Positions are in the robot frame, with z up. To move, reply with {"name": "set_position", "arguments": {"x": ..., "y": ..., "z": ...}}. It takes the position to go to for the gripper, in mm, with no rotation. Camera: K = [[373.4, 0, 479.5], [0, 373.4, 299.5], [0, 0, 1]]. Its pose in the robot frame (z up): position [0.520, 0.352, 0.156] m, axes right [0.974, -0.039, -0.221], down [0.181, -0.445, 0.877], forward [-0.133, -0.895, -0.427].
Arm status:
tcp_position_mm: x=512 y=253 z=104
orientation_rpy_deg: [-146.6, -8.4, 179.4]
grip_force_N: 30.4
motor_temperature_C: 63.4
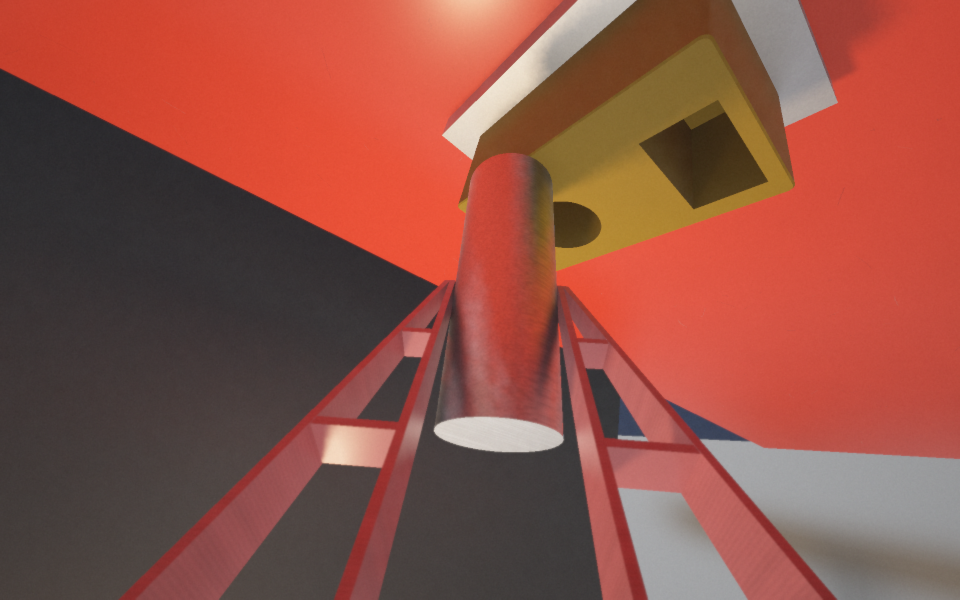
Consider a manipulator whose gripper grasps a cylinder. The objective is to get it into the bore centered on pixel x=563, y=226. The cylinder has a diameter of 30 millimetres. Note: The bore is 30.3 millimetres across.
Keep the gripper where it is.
{"name": "set_position", "arguments": {"x": 512, "y": 253, "z": 104}}
